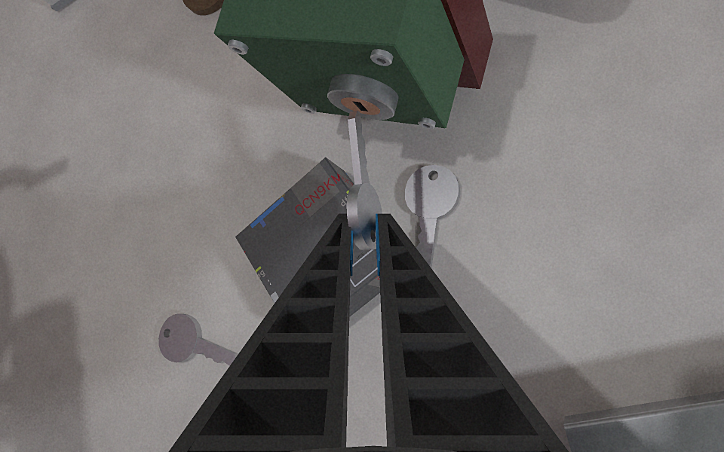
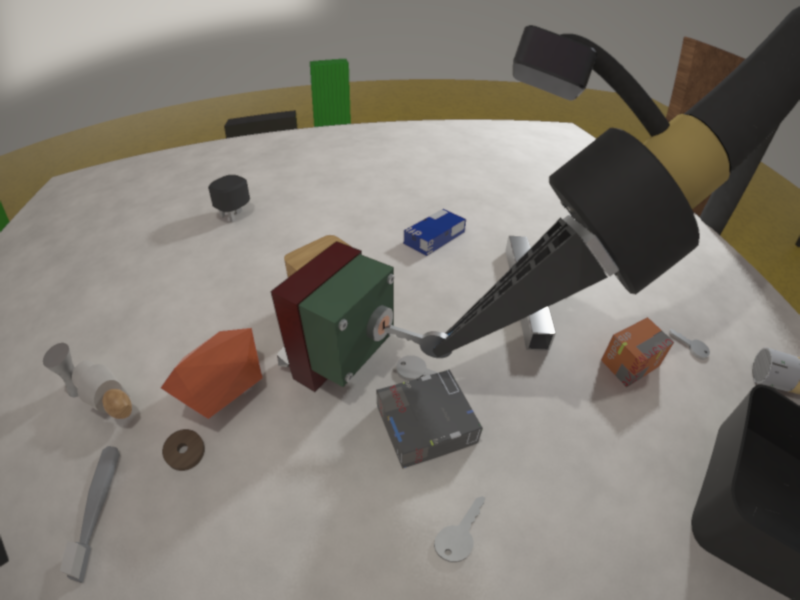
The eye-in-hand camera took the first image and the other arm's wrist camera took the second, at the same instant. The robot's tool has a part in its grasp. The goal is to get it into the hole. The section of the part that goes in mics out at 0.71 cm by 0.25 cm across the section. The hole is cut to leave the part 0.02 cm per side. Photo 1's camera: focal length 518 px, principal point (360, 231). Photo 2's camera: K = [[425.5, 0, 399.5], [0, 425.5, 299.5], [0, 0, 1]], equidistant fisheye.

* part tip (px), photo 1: (354, 111)
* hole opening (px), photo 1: (360, 106)
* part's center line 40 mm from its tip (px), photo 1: (367, 235)
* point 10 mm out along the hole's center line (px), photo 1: (352, 135)
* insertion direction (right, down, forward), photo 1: [0.26, -0.96, 0.09]
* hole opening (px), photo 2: (383, 325)
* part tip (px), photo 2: (384, 328)
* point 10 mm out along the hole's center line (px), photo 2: (397, 331)
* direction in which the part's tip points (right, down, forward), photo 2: [-0.95, -0.31, 0.04]
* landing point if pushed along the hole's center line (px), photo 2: (382, 327)
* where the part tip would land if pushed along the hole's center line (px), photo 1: (356, 106)
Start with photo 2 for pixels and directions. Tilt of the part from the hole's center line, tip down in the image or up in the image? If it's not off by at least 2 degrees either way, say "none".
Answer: down
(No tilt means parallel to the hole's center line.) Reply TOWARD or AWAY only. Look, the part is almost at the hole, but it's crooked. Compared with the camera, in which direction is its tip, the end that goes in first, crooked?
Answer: TOWARD
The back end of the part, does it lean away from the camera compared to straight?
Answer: Yes
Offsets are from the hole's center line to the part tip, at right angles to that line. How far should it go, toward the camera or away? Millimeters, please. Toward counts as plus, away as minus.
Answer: -1 mm
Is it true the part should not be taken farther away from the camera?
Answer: No
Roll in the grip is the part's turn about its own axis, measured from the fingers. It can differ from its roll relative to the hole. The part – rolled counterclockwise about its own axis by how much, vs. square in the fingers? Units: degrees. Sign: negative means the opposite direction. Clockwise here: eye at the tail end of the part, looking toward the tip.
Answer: 23
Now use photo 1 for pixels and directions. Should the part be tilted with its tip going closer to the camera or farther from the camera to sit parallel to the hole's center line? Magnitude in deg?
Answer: farther, 1 degree
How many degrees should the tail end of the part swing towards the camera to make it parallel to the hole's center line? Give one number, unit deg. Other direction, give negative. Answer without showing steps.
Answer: 1
